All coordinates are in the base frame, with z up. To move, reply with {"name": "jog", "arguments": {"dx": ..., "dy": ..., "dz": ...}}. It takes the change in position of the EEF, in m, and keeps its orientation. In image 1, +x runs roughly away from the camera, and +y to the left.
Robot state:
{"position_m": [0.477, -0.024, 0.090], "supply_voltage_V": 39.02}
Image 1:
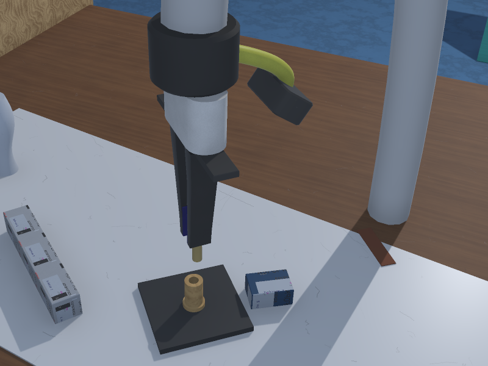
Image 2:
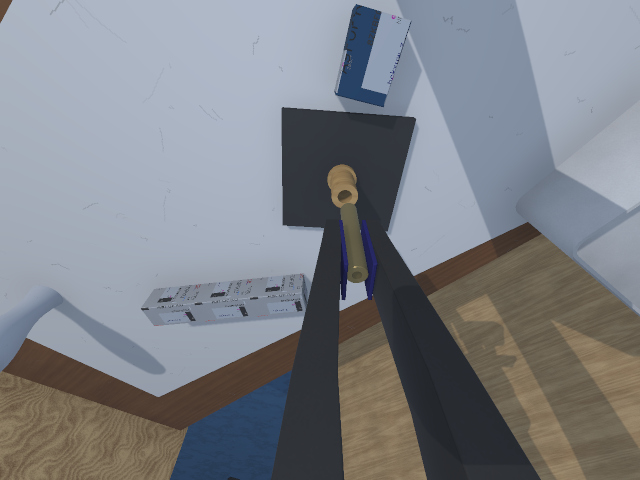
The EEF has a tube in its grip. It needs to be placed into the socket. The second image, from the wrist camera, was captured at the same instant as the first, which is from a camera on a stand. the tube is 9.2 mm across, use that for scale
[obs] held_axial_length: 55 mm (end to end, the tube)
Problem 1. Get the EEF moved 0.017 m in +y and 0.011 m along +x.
{"name": "jog", "arguments": {"dx": 0.011, "dy": 0.017, "dz": 0.000}}
